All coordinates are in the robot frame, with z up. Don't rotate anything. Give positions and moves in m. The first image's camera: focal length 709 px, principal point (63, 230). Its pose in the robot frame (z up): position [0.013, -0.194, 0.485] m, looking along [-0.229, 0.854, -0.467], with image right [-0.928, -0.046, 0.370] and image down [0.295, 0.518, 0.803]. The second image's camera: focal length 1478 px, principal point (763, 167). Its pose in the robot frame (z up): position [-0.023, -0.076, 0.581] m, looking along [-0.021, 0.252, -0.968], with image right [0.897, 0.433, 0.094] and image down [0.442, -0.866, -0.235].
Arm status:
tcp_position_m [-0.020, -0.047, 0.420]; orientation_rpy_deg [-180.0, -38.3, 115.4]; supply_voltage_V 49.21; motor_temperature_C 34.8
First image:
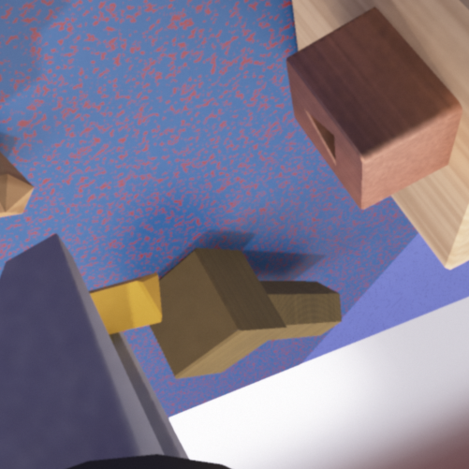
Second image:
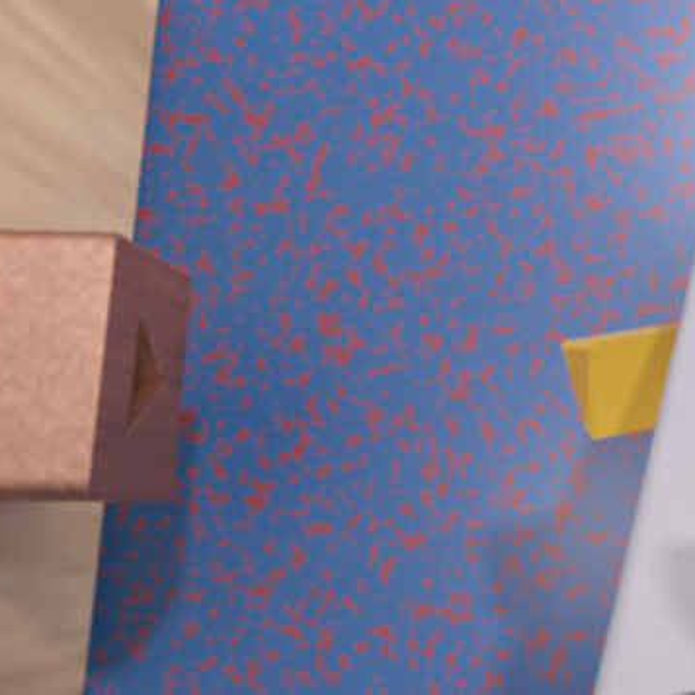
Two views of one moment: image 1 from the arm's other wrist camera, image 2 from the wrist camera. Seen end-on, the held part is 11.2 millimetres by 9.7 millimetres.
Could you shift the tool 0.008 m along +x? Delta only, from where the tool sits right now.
[0.008, 0.000, 0.000]
